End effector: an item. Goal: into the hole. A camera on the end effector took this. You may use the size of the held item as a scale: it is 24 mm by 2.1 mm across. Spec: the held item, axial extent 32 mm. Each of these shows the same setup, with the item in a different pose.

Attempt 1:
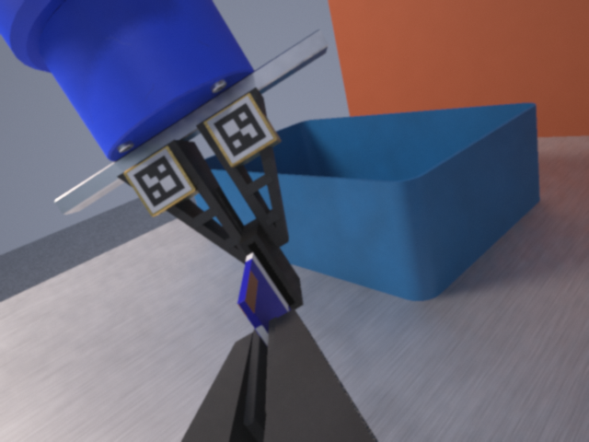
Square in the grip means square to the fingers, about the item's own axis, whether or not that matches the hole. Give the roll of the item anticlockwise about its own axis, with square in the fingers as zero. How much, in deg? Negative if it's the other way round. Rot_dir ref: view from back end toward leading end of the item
0
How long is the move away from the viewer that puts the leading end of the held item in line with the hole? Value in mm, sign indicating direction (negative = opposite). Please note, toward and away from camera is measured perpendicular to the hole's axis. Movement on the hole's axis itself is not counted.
0.0
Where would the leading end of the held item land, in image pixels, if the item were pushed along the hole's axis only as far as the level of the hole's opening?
(272,275)

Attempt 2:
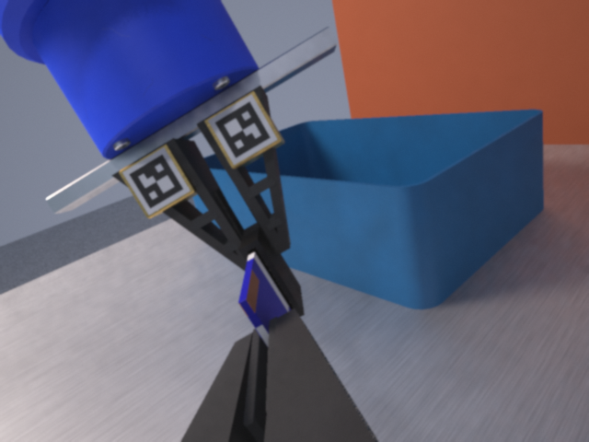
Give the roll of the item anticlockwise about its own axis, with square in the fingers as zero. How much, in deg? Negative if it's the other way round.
-1
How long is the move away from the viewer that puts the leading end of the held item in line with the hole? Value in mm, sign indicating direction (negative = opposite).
-0.1
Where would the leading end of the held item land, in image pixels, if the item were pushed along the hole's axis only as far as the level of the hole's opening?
(272,283)
